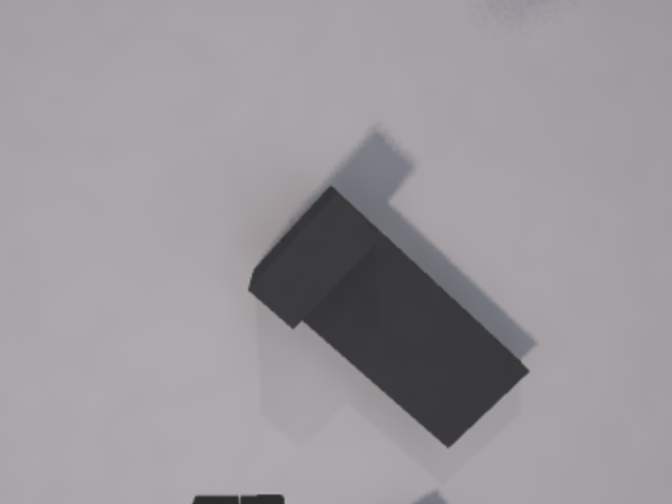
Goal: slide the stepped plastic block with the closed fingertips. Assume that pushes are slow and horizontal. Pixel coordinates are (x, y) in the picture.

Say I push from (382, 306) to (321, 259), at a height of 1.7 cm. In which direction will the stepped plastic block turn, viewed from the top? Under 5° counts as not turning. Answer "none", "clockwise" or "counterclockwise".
none
